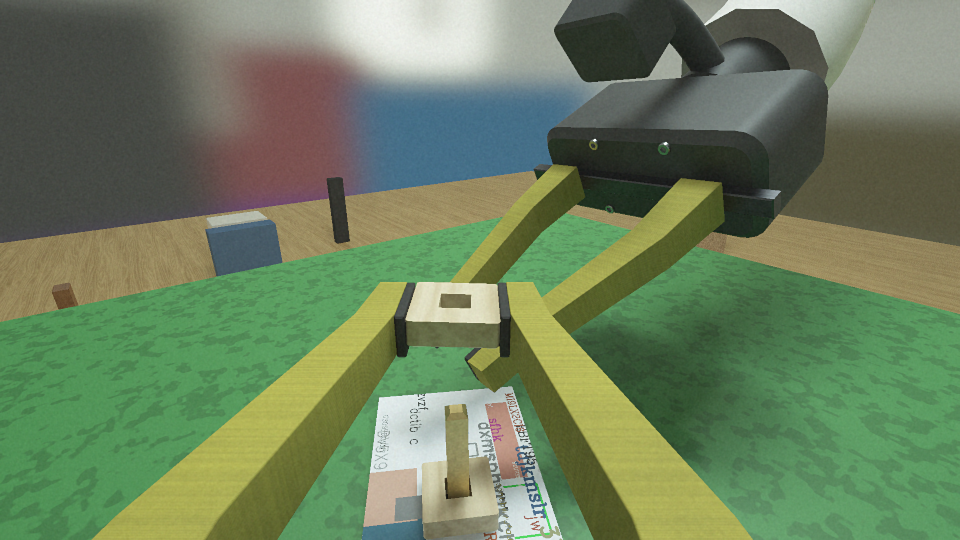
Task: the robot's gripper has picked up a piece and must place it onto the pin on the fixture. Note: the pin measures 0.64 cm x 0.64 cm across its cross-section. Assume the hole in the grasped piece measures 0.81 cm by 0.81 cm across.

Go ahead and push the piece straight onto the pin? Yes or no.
No. Turn the piece 8 degrees counterclockwise, as seen from its back end. Then guide it straight on.
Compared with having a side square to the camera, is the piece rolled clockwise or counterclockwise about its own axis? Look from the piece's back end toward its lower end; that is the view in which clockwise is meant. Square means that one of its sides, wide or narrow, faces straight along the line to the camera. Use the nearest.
Clockwise
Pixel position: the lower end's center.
[455, 324]
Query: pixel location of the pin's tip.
[456, 408]
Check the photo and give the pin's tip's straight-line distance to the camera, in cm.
13.2 cm
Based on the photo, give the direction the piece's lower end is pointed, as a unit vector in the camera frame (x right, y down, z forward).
[-0.03, 0.92, 0.38]
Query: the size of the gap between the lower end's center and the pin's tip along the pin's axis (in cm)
2.8
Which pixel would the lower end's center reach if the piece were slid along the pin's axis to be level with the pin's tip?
[457, 409]
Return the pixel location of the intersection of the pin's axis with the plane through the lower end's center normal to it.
[453, 324]
